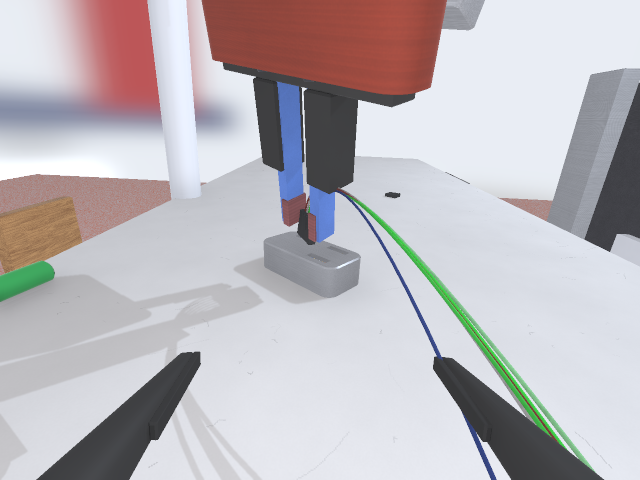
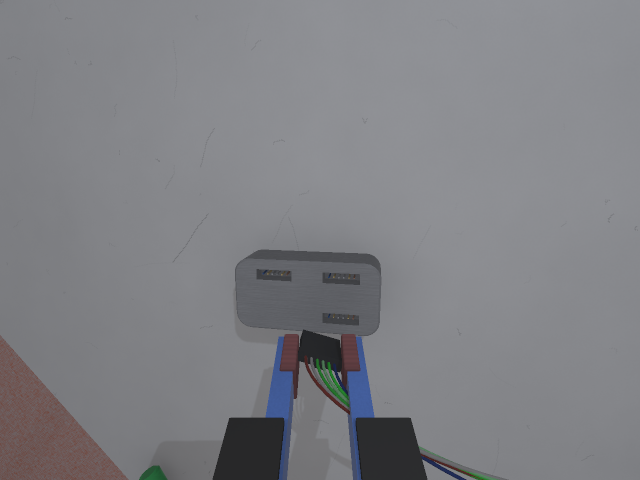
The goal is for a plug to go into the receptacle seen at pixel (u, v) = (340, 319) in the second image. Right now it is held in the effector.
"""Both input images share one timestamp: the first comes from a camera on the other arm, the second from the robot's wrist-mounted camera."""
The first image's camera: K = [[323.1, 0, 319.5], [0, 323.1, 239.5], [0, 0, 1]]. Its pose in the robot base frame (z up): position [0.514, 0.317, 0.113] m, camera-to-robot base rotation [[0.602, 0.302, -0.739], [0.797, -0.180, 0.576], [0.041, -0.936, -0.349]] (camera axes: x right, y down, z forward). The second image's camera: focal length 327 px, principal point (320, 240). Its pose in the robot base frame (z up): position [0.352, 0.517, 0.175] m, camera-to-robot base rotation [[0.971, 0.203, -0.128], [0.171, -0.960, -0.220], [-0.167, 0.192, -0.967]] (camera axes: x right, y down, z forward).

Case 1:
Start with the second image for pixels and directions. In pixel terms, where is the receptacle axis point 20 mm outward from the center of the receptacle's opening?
(335, 338)
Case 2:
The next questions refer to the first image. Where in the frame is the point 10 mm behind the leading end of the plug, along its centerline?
(307, 225)
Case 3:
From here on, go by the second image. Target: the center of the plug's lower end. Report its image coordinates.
(320, 339)
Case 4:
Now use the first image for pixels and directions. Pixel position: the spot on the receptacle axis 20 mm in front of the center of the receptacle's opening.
(319, 230)
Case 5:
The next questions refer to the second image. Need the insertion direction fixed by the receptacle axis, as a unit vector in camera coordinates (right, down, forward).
[0.17, -0.19, 0.97]
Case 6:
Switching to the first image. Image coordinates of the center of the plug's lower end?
(305, 238)
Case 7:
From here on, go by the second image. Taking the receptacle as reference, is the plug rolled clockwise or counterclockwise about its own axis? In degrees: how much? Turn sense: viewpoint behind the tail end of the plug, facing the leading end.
17 degrees clockwise
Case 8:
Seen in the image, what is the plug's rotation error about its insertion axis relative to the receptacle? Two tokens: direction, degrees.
clockwise 17
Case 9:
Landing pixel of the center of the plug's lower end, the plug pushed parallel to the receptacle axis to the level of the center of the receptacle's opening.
(324, 326)
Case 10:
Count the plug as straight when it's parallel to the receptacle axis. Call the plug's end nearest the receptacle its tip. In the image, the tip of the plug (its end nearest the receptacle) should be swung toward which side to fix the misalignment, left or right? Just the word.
right
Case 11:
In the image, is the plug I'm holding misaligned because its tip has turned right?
No
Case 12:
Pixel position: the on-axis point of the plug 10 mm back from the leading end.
(320, 350)
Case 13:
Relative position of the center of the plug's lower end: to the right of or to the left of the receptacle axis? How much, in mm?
6.8 mm left
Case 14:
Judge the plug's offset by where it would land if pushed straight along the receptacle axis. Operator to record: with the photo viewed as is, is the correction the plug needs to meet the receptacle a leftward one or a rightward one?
Rightward
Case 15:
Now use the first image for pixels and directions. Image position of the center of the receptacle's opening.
(318, 257)
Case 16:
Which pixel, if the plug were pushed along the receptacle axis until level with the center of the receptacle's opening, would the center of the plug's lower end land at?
(305, 256)
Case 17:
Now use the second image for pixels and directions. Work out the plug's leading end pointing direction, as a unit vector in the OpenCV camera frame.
[0.00, -0.20, 0.98]
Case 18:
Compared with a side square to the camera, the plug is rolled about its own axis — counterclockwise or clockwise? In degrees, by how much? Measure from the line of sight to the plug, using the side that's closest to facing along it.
17 degrees clockwise
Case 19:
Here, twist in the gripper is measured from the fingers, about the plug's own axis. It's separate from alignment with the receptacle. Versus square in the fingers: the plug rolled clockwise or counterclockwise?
clockwise
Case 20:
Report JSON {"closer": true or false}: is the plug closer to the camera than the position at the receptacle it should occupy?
{"closer": false}
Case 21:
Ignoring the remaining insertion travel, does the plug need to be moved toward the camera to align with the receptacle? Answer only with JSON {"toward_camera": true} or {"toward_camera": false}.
{"toward_camera": true}
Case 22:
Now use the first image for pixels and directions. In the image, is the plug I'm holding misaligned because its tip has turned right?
No
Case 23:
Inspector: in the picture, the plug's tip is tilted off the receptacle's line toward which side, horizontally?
Left
